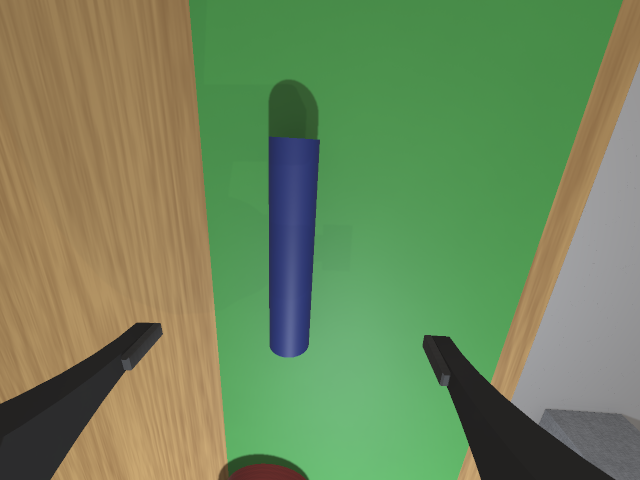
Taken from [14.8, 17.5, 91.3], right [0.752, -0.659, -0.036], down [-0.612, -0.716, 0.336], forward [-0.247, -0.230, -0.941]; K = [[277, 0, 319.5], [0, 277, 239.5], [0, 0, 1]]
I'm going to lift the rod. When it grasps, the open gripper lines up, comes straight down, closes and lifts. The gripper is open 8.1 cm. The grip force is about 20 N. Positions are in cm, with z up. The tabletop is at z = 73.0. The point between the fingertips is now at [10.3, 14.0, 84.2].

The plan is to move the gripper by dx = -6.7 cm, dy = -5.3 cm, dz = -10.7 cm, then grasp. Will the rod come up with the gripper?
Yes
